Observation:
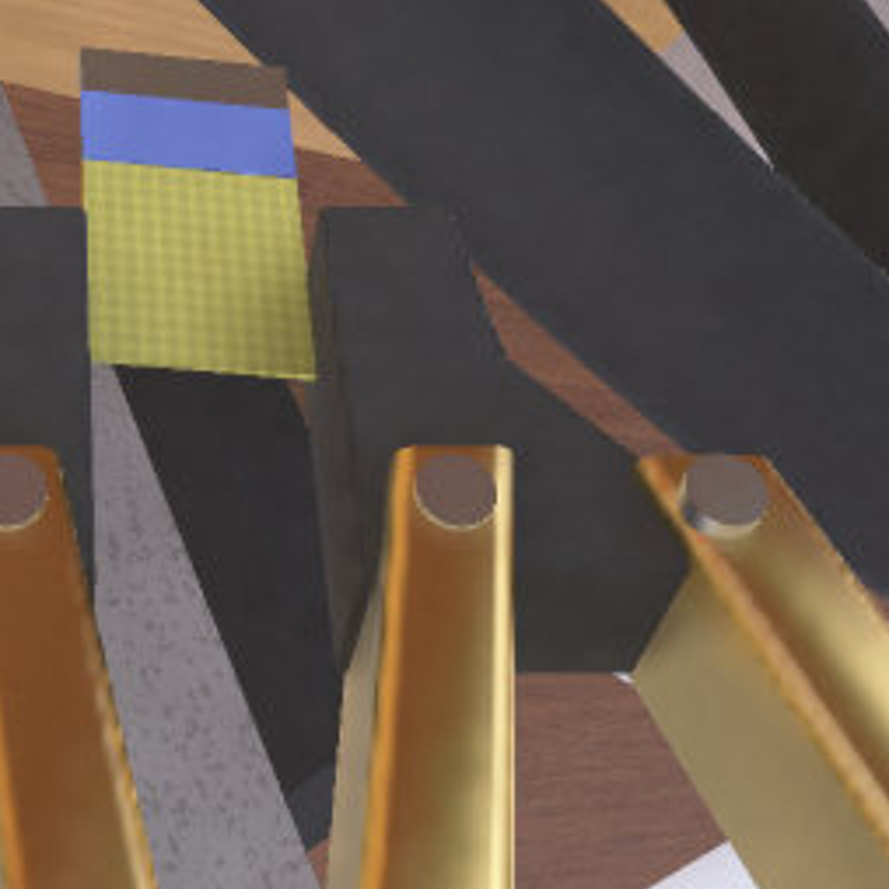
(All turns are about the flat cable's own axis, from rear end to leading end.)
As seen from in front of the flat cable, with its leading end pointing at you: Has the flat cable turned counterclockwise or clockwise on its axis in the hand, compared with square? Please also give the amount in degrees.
counterclockwise, 9°

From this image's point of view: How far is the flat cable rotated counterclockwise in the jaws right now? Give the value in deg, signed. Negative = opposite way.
-9

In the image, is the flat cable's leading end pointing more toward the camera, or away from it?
away

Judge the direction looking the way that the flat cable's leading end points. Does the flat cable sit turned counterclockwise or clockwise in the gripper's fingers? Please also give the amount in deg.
clockwise, 9°

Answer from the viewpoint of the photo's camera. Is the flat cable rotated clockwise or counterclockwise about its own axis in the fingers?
clockwise
